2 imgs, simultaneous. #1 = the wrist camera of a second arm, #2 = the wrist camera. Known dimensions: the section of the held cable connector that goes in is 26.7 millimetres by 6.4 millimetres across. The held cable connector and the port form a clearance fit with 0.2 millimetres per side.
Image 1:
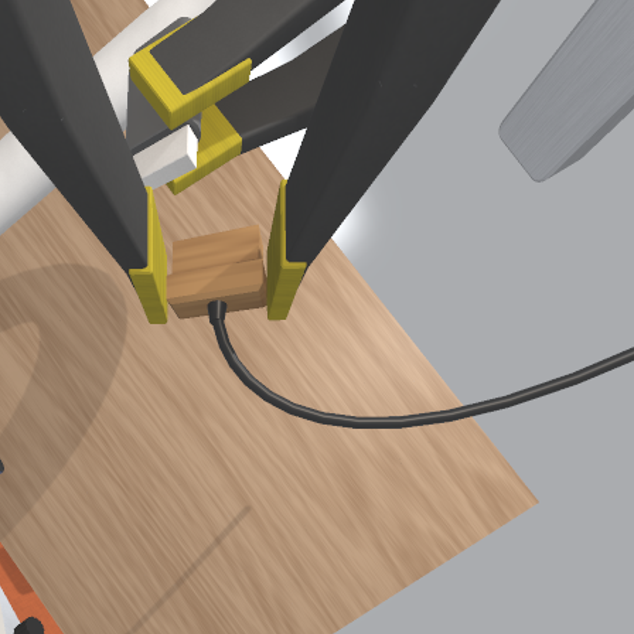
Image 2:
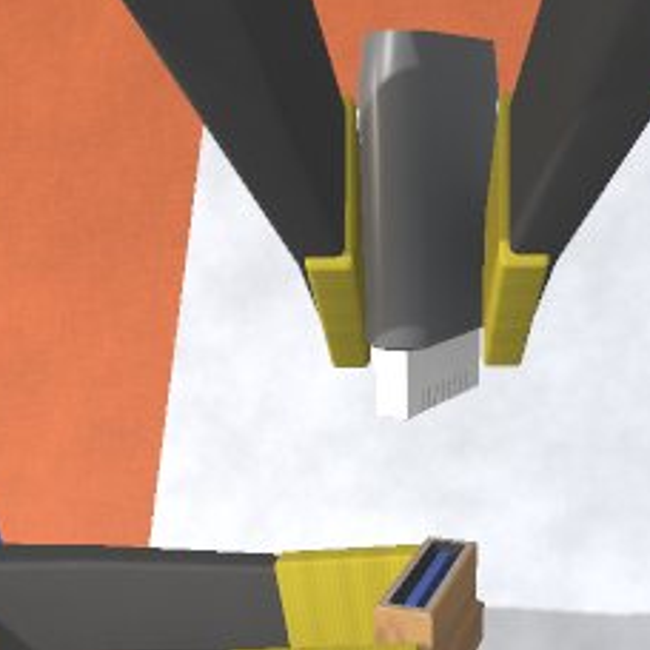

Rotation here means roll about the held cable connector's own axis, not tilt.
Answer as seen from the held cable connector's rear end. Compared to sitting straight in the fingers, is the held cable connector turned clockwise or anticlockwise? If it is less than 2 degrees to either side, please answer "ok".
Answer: clockwise
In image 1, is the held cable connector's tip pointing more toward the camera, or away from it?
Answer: toward
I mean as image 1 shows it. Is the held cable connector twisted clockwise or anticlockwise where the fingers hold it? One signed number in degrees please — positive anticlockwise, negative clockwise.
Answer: 31
